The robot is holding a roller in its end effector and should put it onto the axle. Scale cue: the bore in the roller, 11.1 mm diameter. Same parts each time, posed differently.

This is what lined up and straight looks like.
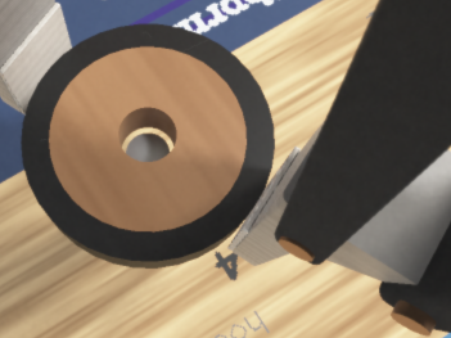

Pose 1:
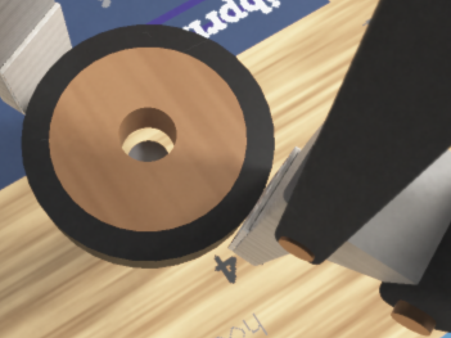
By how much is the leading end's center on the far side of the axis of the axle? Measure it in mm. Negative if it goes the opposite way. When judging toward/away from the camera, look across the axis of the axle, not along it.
+0.4

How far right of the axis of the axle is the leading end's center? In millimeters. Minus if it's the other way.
-0.1

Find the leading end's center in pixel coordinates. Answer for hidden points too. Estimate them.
[148, 152]

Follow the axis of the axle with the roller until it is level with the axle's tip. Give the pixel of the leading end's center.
[148, 158]
